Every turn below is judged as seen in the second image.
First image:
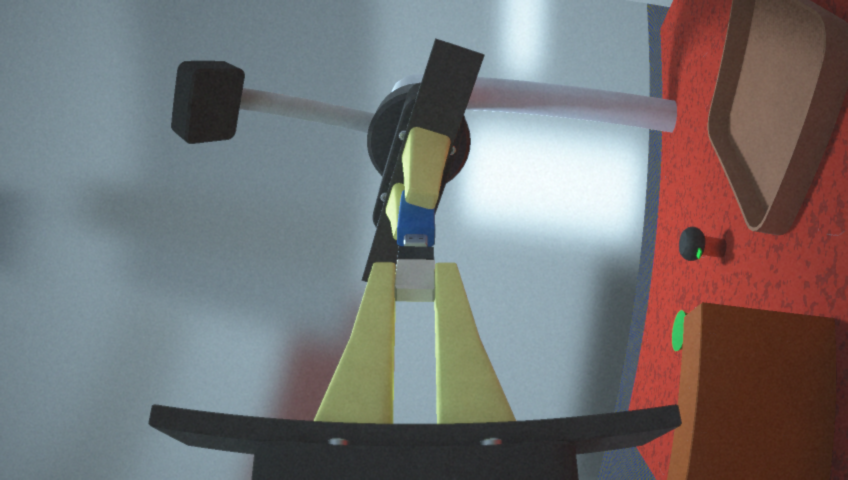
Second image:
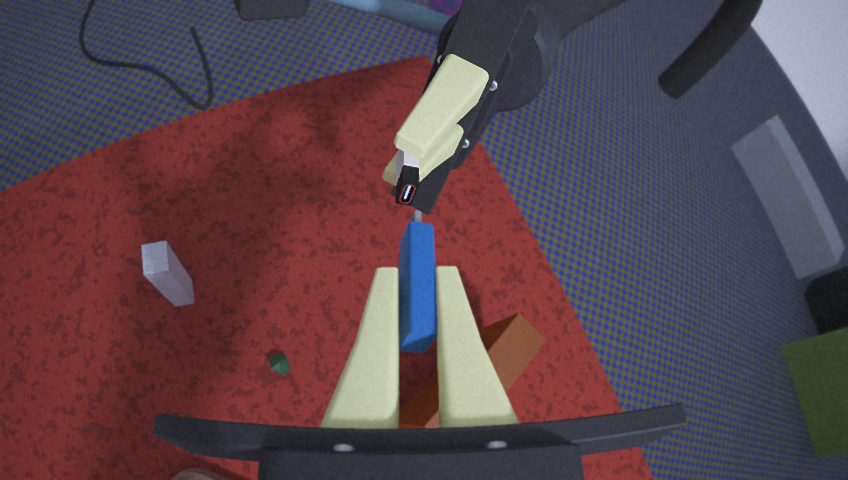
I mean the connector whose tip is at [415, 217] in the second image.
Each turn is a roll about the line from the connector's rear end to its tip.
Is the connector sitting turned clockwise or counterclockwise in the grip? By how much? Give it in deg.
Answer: Clockwise, 16 degrees
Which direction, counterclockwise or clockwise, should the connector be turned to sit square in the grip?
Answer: Counterclockwise
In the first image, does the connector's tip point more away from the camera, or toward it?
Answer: Toward
